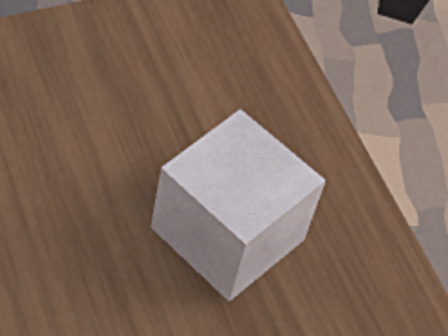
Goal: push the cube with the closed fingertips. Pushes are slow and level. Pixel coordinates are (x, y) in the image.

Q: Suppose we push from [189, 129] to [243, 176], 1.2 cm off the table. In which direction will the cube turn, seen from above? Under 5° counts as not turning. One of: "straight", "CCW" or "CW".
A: CW
